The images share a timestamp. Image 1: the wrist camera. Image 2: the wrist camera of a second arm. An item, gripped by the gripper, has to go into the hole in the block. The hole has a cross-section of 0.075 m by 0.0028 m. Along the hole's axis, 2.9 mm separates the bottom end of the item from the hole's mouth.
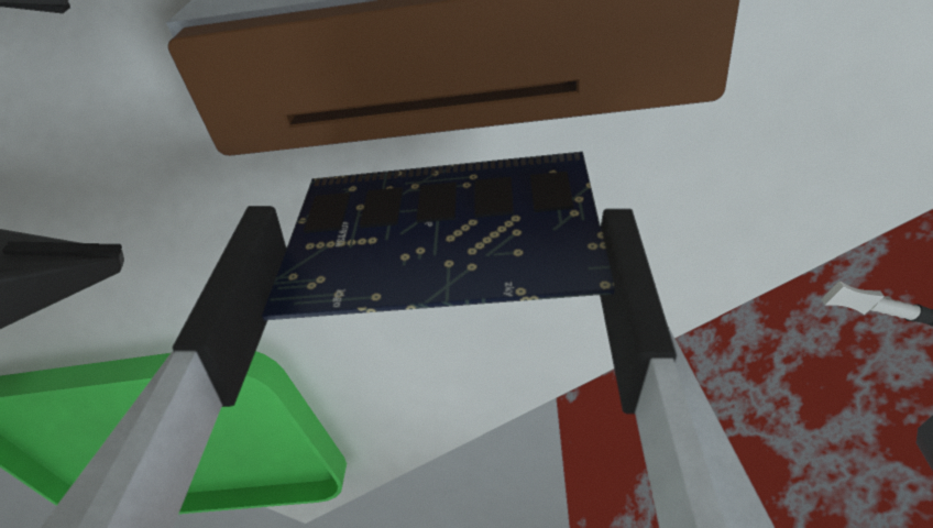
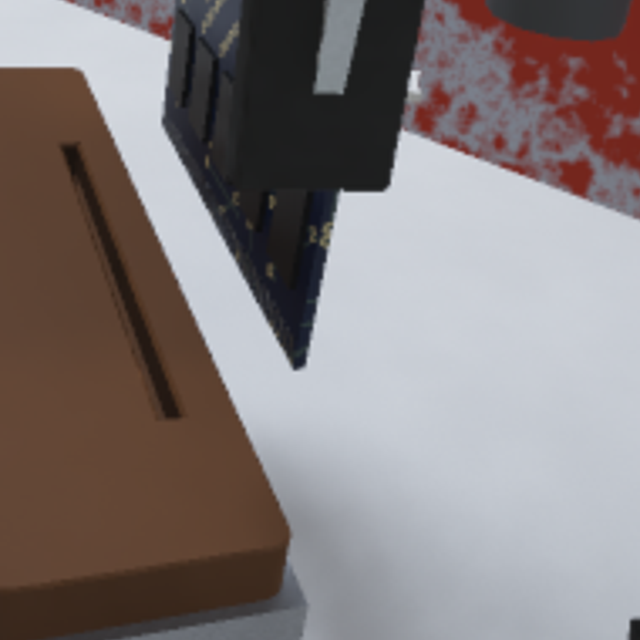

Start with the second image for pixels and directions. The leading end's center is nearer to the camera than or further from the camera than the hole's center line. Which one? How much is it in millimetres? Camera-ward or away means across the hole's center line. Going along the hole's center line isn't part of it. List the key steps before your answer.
The second image: leading end at (220, 225), hole at (110, 253)
The first image: leading end at (444, 167), hole at (428, 104)
Let g be the gap along the axis, d the offset away from the second image's camera, and s the offset to the right in the second image
s ≈ 16.0 mm
In the second image it looks 5.3 mm out along the axis: 0.85 g + 0.52 d - 0.03 s = 5.3
In the first image it looks 7.1 mm across the axis (right is positive): 1.0 d + 0.04 s = 7.1
Solving: g = 2.8 mm, d = 6.5 mm
=> further, 6.5 mm
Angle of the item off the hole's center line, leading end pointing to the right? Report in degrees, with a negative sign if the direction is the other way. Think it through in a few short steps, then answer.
Leading end at (220, 225)
10 mm back along its center line: (228, 167)
If it were straight, that would be at (227, 168)
The difference has a component of 1.2 px to the right
At about 6.67 px/mm, that's 1.2 / 6.67 = 0.2 mm
Its back end leans asin(0.2 / 10) = 1° that way, so its leading end points to the left
=> -1
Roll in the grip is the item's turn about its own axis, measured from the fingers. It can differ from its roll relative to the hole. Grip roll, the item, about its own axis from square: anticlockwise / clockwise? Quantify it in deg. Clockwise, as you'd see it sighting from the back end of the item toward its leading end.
anticlockwise, 7°
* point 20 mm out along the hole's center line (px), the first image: (421, 145)
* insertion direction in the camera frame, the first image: [0.03, -0.67, 0.74]
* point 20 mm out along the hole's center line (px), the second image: (119, 132)
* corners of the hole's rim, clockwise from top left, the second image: (62, 145), (77, 144), (181, 412), (158, 415)
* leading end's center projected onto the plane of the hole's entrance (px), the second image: (218, 242)
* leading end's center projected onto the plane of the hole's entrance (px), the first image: (445, 161)
